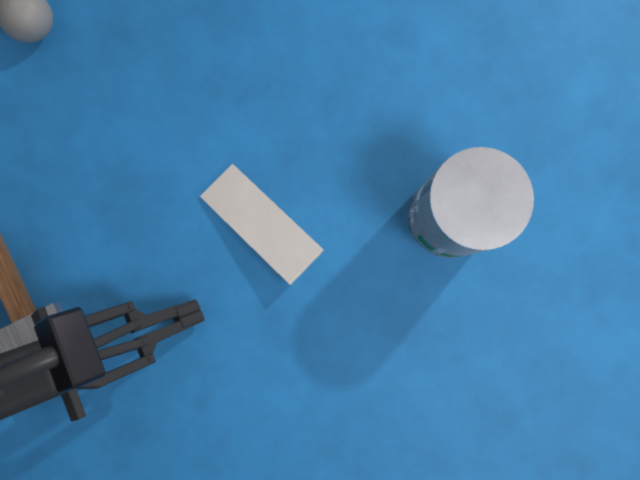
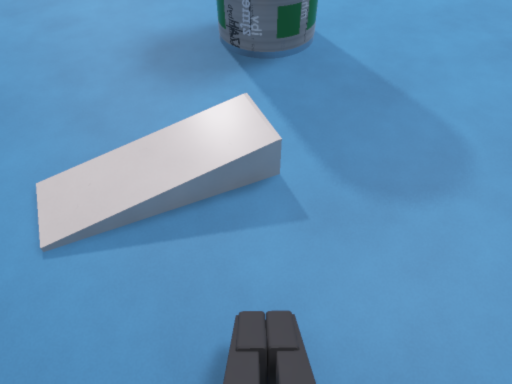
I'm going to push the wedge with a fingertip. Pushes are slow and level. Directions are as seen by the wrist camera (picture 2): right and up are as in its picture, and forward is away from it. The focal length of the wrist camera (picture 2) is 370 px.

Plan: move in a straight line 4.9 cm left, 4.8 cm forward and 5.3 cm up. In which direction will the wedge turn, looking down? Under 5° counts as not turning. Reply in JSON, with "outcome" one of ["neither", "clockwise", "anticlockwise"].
{"outcome": "clockwise"}

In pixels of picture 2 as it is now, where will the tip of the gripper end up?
(159, 178)

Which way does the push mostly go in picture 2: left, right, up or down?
up

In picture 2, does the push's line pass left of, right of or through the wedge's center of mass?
Left of it
